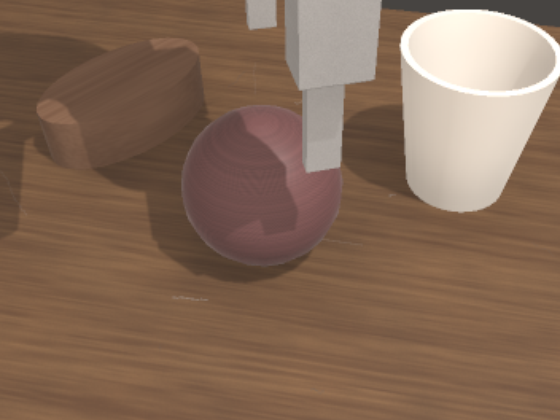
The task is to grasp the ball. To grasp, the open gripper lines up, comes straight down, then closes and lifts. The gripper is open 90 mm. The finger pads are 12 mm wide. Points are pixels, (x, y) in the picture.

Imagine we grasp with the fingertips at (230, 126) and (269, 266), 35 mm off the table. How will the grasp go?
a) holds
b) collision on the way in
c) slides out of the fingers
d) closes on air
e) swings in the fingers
a
